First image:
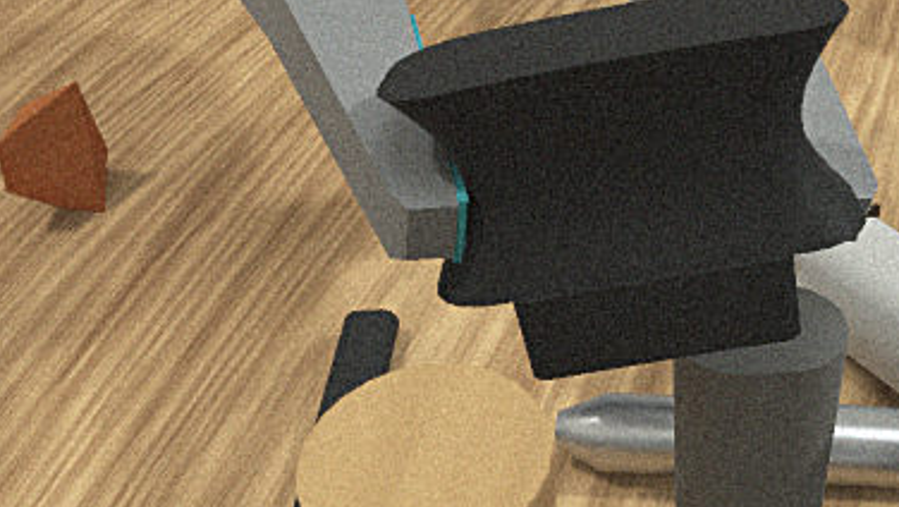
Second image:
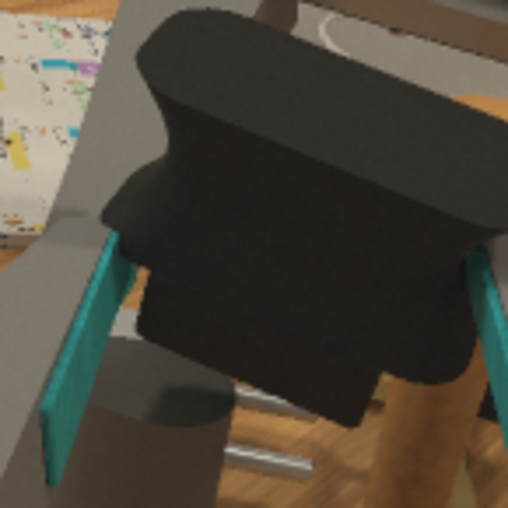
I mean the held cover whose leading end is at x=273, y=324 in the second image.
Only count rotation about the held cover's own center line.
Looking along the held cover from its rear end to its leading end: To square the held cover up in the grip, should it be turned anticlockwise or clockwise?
Anticlockwise

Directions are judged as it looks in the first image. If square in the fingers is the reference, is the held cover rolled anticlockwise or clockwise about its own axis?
Clockwise
